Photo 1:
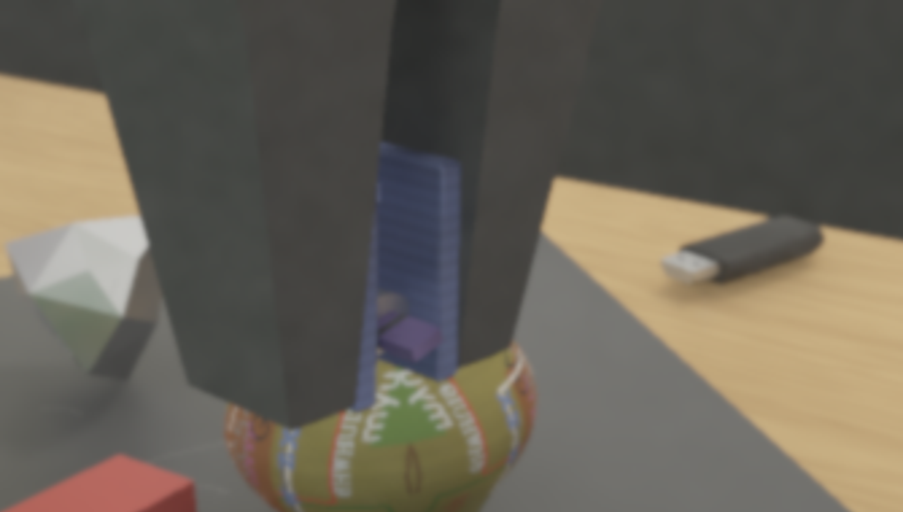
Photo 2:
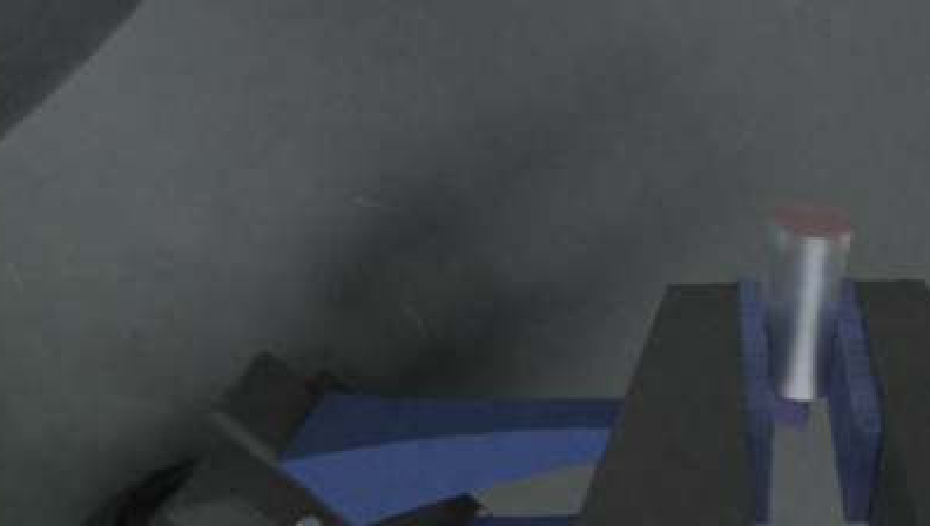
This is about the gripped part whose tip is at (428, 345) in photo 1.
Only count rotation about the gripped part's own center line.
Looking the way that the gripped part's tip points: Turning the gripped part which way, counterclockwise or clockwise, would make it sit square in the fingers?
Counterclockwise
